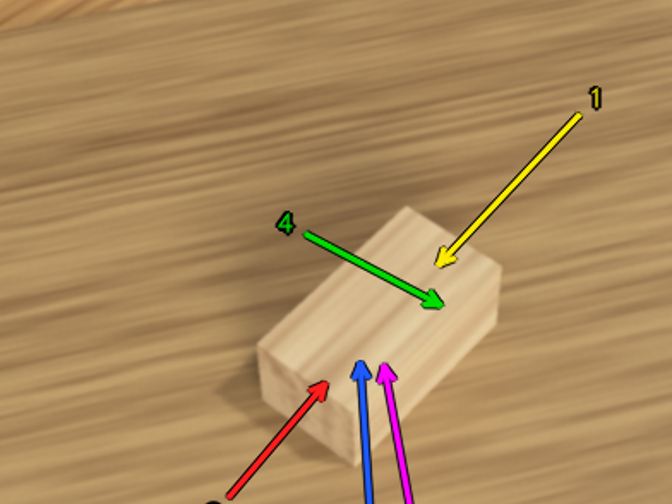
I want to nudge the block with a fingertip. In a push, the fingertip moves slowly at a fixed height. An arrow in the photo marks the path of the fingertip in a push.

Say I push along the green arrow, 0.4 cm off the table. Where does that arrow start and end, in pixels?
From (306, 234) to (439, 304)

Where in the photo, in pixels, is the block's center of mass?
(381, 333)

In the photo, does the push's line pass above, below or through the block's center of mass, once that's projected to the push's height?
Above it

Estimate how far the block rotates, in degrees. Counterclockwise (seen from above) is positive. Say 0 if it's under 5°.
-45
